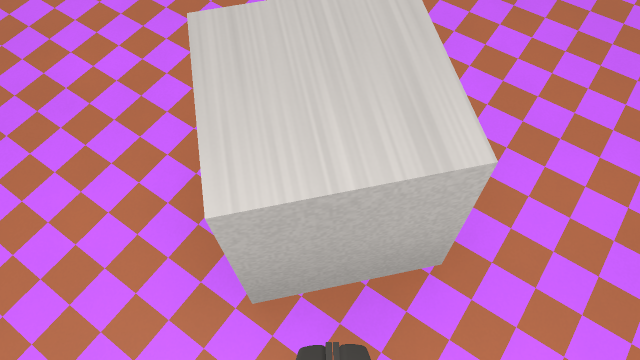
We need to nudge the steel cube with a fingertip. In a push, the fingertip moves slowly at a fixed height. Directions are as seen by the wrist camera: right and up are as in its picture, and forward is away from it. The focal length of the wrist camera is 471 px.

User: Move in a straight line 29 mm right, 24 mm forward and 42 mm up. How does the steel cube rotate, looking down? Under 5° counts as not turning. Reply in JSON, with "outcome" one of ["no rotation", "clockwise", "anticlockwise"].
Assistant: {"outcome": "anticlockwise"}
